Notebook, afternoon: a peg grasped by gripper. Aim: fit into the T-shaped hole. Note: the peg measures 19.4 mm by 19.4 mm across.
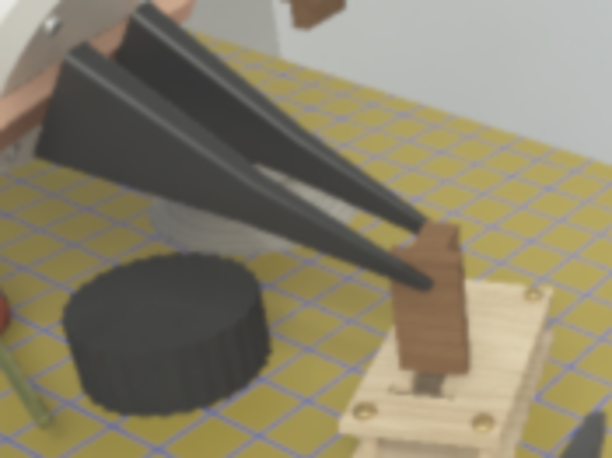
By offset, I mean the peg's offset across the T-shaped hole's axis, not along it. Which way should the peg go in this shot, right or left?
It should go left.
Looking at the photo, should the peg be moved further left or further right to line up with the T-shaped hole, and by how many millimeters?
Further left, 4.1 mm
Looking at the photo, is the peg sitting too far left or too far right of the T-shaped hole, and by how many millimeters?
Too far right, 4.1 mm
